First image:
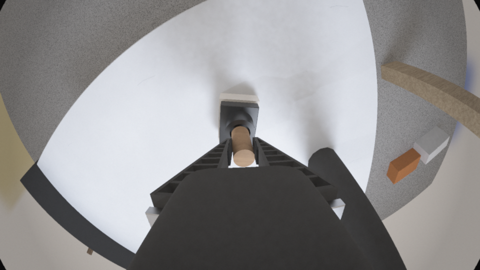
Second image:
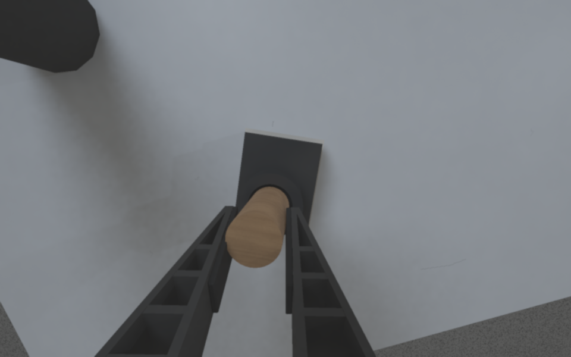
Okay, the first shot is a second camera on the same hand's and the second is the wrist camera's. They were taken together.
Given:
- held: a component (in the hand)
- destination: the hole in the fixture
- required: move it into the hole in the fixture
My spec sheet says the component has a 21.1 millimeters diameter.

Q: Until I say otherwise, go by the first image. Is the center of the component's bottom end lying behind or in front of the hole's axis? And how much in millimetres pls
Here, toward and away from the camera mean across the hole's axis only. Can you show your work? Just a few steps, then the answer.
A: The first image: leading end at (240, 134), hole at (240, 133)
The second image: leading end at (269, 205), hole at (269, 206)
Let g be the gap along the axis, d the offset away from the first image's camera, and s the offset to the right in the first image
s ≈ 0.0 mm
In the first image it looks 0.8 mm out along the axis: 0.51 g + 0.86 d = 0.8
In the second image it looks -0.4 mm out along the axis: 0.26 g - 0.92 d + 0.27 s = -0.4
Solving: g = 0.6 mm, d = 0.6 mm
=> Behind, 0.6 mm

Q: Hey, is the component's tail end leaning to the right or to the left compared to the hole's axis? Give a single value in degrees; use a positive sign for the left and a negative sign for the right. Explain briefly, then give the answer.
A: Leading end at (240, 134)
30 mm back along its center line: (242, 148)
If it were straight, that would be at (241, 148)
The difference has a component of 1.3 px to the right
At about 0.96 px/mm, that's 1.3 / 0.96 = 1.4 mm
Its tail end leans asin(1.4 / 30) = 3° that way, so its leading end points to the left
=> -3
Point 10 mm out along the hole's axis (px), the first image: (240, 137)
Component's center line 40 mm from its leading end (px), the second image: (257, 233)
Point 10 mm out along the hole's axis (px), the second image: (268, 211)
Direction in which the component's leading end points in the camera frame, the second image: [0.06, -0.17, 0.98]
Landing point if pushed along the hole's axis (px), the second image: (269, 205)
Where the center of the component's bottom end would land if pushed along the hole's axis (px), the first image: (240, 133)
